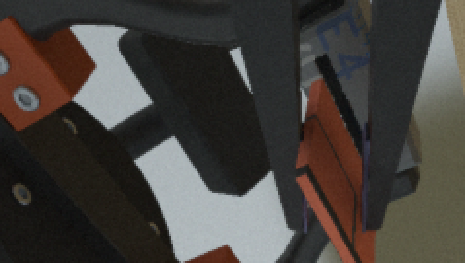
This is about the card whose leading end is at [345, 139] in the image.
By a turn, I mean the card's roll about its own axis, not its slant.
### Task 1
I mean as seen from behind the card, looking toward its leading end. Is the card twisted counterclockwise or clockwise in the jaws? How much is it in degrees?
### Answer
counterclockwise, 26°
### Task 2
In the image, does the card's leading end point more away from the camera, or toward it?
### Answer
away
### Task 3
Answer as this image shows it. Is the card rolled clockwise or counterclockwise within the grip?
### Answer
counterclockwise
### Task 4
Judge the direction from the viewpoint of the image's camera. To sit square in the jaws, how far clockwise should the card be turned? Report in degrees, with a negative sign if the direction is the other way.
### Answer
+26
